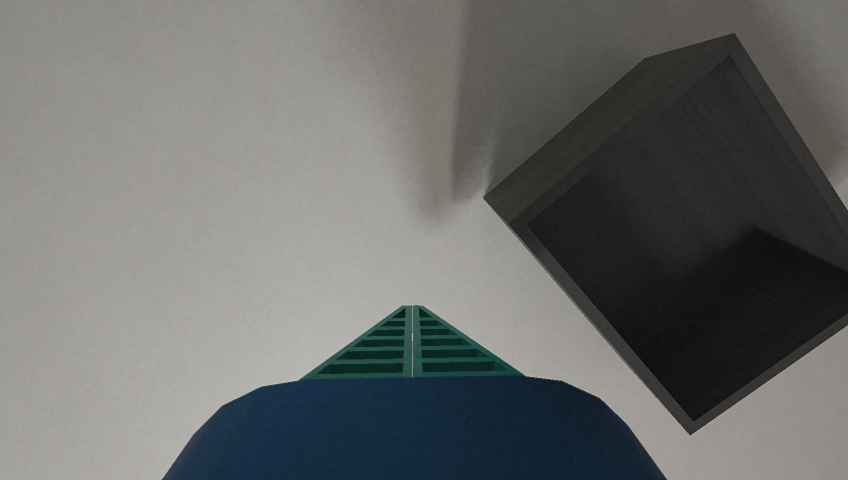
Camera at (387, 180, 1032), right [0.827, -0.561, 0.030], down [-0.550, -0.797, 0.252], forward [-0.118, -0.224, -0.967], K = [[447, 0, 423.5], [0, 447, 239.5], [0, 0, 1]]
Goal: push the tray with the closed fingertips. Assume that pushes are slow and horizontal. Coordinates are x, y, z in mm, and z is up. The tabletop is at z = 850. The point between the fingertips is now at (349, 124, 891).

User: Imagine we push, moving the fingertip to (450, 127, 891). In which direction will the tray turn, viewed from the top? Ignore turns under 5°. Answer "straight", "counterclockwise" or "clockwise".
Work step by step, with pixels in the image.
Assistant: The push goes from (412, 328) to (670, 151).
In the image, it goes mostly right.
The center of mass is at (658, 235). Projected to the push's height, it's at (694, 250).
The push's line passes above the center of mass.
Pushing right, above the center of mass, turns it clockwise.
Answer: clockwise

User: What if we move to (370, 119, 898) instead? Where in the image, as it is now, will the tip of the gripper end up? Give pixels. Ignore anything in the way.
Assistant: (474, 315)

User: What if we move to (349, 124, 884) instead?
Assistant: (412, 319)

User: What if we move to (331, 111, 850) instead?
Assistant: (396, 330)

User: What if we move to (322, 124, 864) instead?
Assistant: (357, 333)
